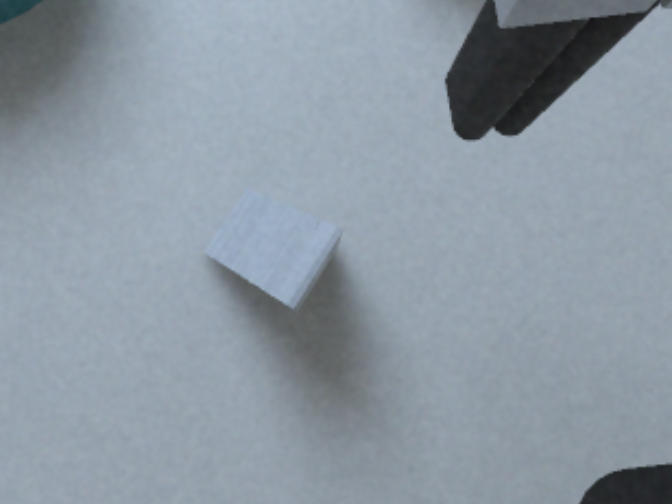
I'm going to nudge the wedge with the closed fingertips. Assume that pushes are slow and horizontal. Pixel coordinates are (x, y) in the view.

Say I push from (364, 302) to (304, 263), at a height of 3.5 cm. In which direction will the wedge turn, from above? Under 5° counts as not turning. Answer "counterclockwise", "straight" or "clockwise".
straight
